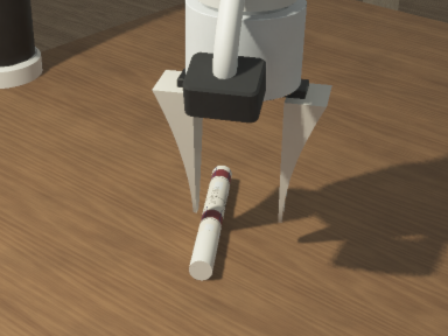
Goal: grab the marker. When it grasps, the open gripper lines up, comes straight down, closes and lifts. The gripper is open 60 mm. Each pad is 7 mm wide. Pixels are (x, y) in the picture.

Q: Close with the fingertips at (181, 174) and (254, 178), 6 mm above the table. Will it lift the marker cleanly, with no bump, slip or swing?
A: Yes.
